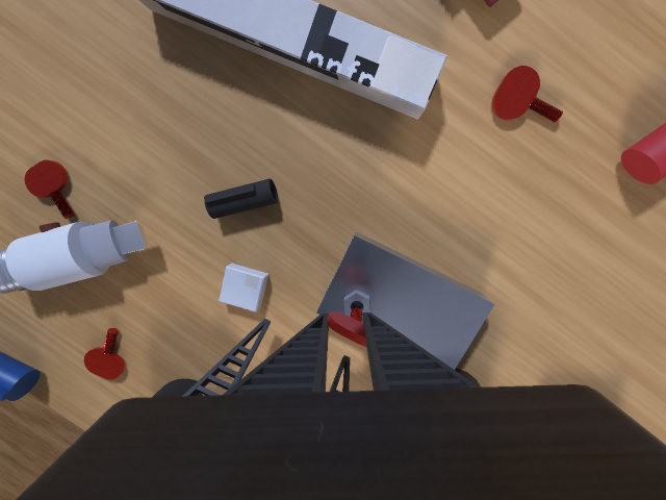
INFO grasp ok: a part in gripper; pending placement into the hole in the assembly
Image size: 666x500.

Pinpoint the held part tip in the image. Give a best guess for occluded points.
(356, 313)
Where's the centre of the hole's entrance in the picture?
(357, 307)
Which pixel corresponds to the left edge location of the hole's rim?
(350, 306)
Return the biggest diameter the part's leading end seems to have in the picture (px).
11 px
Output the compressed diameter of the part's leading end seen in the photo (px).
11 px
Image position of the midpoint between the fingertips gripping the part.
(345, 318)
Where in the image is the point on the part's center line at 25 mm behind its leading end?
(353, 333)
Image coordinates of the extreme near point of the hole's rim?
(357, 300)
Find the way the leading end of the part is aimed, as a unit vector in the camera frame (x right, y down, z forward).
[0.09, -0.11, 0.99]
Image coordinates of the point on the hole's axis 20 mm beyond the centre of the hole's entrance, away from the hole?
(355, 325)
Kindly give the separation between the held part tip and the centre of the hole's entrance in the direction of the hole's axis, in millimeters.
4.5 mm
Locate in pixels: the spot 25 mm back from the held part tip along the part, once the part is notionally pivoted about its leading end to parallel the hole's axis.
(354, 338)
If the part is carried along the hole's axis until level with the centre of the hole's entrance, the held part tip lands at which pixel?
(356, 309)
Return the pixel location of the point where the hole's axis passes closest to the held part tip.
(356, 310)
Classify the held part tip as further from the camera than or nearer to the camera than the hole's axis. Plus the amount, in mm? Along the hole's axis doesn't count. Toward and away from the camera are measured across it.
Further, 1.1 mm
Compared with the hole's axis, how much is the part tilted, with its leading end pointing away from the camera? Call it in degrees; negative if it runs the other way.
4
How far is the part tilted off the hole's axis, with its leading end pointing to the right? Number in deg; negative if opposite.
1
